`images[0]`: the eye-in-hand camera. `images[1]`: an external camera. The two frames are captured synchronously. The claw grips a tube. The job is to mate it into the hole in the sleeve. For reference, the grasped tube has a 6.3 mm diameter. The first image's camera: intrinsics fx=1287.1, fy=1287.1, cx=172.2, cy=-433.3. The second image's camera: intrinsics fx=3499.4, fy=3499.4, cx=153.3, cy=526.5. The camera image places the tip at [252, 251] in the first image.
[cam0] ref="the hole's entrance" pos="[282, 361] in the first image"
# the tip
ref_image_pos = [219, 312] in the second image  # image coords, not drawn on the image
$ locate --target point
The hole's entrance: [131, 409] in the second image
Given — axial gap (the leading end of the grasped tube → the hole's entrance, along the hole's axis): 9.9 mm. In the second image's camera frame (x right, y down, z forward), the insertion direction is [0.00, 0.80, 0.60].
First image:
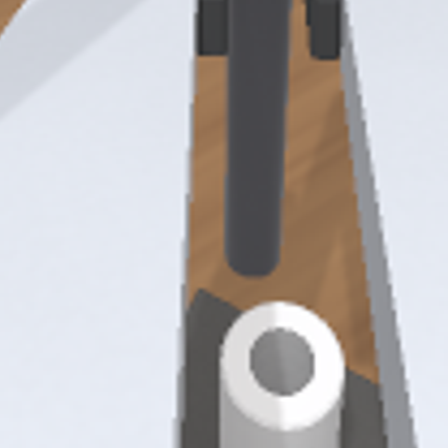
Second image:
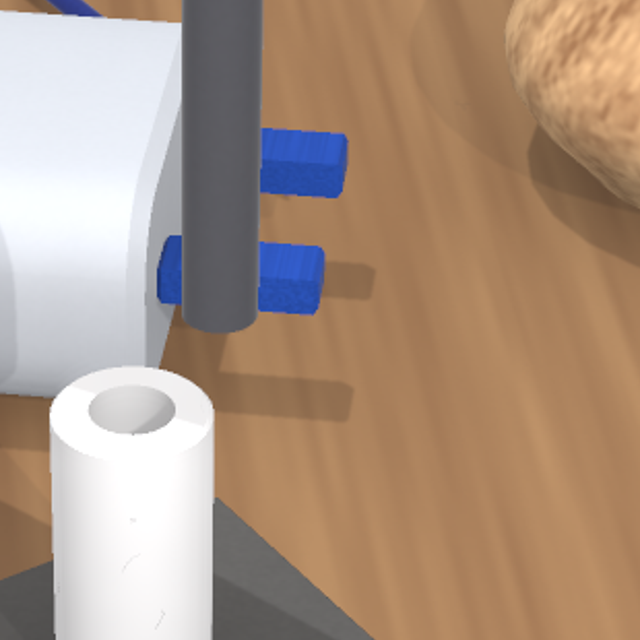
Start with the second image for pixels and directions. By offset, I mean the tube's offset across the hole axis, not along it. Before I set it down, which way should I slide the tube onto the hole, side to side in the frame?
Left

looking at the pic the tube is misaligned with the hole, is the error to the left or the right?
to the right

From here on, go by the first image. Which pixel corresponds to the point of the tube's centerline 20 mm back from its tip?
[255, 134]

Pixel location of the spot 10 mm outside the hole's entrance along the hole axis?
[285, 308]

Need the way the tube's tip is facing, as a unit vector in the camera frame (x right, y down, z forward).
[0.01, 0.87, 0.50]

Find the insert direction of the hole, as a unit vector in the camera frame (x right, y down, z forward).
[0.01, 0.87, 0.50]

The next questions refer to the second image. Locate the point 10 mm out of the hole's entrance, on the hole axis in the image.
[130, 309]

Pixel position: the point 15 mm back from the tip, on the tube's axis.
[221, 153]

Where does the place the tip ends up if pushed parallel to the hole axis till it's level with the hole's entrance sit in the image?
[218, 411]

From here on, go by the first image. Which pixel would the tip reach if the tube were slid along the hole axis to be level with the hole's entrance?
[251, 303]

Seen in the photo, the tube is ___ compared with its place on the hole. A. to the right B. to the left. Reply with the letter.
B
